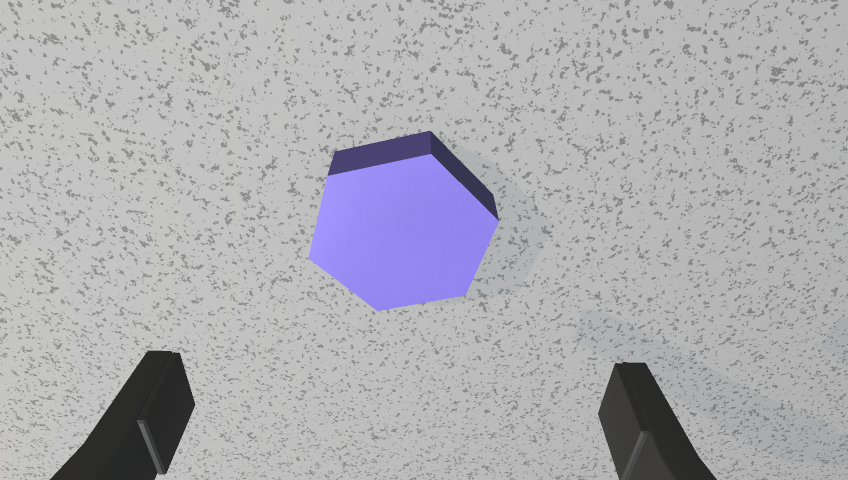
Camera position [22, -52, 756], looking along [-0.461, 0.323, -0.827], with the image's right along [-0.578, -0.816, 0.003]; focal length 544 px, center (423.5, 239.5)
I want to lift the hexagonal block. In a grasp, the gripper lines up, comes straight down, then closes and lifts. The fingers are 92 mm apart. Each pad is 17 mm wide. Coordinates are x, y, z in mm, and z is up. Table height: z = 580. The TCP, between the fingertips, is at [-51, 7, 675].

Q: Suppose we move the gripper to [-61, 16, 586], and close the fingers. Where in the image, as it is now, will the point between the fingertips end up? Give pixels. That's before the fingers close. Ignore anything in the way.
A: [403, 222]

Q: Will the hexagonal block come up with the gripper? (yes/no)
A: yes
